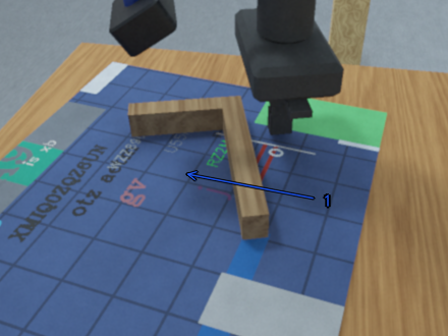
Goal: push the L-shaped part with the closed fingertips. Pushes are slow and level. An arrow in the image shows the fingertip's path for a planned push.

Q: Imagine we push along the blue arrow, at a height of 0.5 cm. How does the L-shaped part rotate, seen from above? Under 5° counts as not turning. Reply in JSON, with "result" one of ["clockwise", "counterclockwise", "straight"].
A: {"result": "clockwise"}

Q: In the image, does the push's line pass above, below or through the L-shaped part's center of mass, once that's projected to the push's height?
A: Below it

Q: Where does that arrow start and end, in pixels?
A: From (313, 198) to (187, 174)
